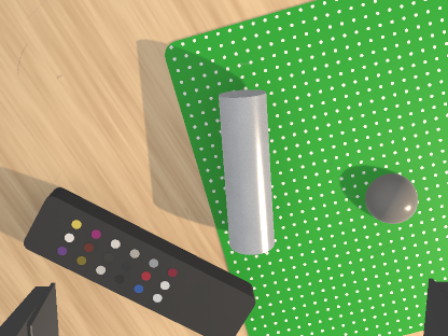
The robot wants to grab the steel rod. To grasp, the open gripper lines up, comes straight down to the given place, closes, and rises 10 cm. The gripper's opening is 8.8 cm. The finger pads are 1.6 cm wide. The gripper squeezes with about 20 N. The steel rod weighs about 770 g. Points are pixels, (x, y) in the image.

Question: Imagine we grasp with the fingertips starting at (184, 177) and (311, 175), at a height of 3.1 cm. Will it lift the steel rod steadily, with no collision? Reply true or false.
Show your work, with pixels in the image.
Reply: Way in: clear.
The fingers overlap it by 0.2 cm from their tips.
They meet a corner or a slope.
That's too steep for friction to hold.
Answer: false
